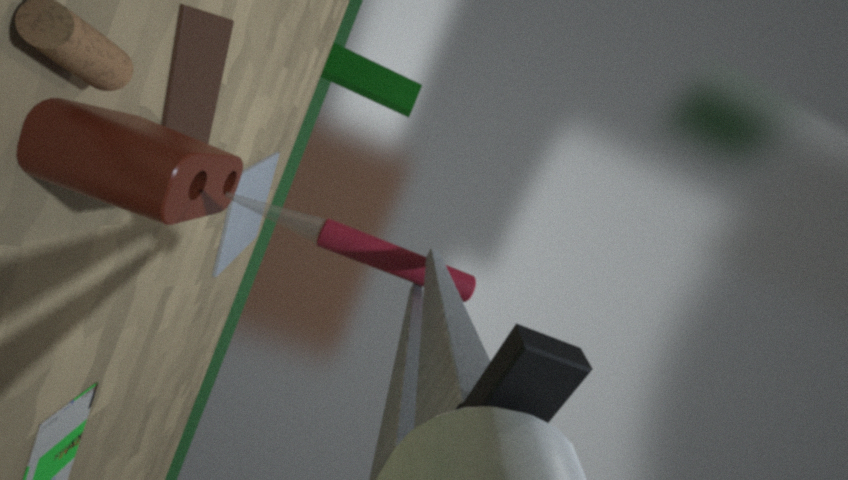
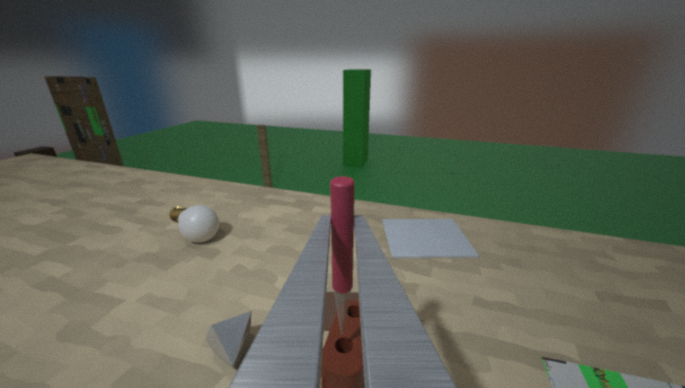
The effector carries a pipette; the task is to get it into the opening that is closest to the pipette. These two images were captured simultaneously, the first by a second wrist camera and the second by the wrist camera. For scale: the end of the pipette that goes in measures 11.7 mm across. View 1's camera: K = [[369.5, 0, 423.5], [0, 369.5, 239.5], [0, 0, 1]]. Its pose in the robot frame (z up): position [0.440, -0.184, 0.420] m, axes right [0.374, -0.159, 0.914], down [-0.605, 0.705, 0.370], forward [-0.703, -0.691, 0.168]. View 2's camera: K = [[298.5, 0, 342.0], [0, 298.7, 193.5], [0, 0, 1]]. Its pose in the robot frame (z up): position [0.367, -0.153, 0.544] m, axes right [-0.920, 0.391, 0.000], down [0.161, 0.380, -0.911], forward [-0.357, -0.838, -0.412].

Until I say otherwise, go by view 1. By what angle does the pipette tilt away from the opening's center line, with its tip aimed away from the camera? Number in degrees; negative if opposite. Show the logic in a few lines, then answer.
If it were straight, the pipette would be seen about 71° from end-on
It's seen about 71° from end-on
Its tail end leans 71 - 71 = 0°
Answer: 0
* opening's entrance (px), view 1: (198, 185)
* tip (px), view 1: (226, 194)
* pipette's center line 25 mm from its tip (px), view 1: (281, 216)
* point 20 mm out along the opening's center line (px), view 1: (243, 203)
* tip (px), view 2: (342, 333)
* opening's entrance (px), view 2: (343, 345)
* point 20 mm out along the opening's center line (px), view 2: (343, 325)
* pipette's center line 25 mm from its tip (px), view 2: (342, 307)
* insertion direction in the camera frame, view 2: [0.00, 0.91, 0.41]
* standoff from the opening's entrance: 12.3 mm
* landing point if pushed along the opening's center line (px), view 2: (342, 345)
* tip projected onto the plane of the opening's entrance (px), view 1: (198, 183)
